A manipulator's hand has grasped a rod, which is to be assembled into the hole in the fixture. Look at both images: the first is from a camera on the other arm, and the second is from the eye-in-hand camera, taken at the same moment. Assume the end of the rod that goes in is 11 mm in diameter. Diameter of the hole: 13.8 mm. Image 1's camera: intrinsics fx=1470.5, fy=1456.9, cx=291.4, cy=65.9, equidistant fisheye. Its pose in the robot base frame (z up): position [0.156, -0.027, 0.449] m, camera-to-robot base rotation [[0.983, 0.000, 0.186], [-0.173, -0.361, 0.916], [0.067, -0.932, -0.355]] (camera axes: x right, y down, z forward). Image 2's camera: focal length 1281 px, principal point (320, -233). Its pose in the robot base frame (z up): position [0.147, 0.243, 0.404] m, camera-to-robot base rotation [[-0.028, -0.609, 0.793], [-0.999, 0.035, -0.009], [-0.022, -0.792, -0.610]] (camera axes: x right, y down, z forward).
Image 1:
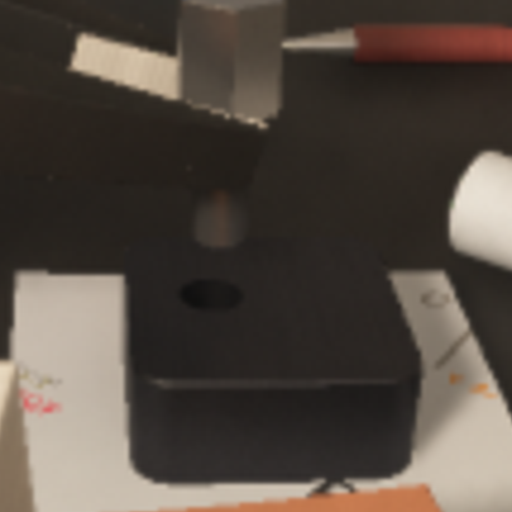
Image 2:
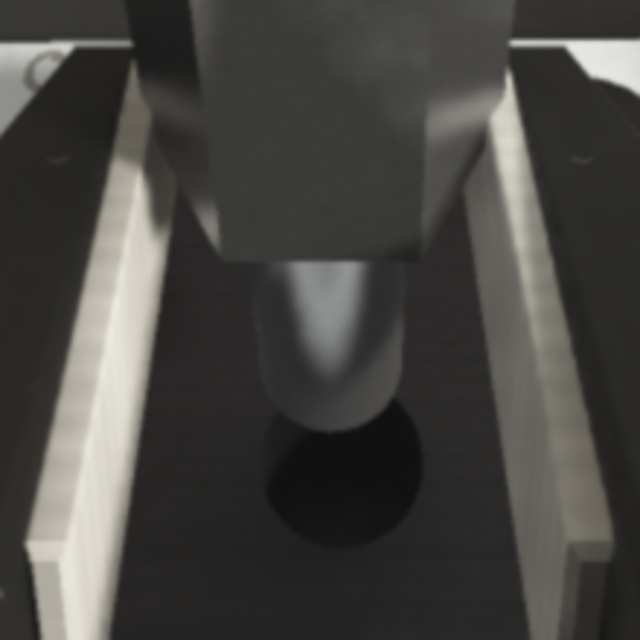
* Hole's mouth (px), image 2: (341, 458)
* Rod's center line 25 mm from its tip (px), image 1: (224, 130)

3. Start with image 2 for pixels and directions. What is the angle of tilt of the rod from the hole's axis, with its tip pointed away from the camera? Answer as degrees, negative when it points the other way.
0
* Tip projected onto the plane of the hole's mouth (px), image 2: (333, 445)
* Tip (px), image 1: (218, 239)
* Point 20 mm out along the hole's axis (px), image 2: (338, 334)
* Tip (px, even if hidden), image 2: (331, 366)
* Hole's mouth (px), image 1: (211, 295)

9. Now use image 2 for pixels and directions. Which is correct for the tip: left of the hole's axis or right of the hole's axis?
Left

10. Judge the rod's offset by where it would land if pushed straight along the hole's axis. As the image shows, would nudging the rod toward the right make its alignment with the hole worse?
No

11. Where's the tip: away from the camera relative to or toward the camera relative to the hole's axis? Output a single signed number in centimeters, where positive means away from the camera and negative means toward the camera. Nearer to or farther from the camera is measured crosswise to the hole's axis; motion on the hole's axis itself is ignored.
0.11
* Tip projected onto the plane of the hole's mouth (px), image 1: (215, 293)
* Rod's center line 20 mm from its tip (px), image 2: (326, 219)
